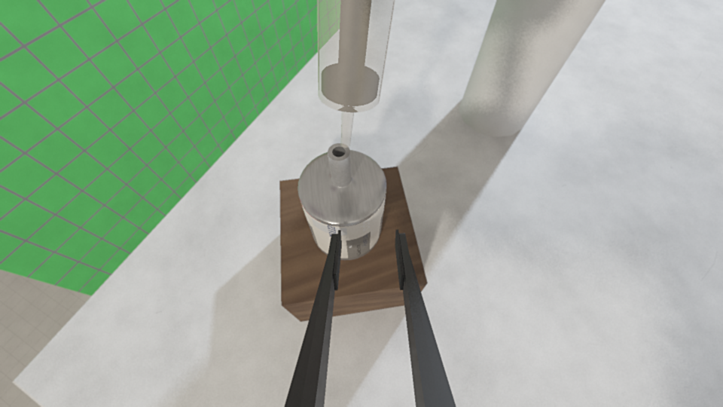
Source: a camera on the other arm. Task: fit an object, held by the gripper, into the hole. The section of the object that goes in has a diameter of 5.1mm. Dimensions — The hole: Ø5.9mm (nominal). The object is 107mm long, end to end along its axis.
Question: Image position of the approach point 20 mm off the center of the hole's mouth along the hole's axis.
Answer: (335, 119)
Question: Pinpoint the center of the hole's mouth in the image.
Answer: (338, 151)
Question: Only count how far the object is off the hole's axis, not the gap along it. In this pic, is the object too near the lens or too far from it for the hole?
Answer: Too far
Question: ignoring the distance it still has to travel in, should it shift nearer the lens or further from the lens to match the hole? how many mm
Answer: nearer the lens, 1 mm
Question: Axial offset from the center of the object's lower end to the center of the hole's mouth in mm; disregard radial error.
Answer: 3 mm
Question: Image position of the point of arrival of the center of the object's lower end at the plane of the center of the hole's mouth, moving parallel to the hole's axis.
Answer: (345, 149)
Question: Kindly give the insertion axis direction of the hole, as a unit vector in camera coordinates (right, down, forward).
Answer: [0.00, 0.50, 0.86]
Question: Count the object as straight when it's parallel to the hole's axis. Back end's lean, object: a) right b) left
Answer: a
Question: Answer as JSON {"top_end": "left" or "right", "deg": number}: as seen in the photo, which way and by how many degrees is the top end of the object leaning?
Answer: {"top_end": "right", "deg": 7}
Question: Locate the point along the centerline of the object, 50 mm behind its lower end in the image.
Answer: (354, 17)
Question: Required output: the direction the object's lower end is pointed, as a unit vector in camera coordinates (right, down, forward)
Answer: [-0.10, 0.67, 0.73]
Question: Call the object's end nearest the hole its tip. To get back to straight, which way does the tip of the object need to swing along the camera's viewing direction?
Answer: Away from the camera
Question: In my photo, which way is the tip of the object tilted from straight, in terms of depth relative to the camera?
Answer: Toward the camera
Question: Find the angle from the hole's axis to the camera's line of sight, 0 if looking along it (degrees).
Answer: 39°
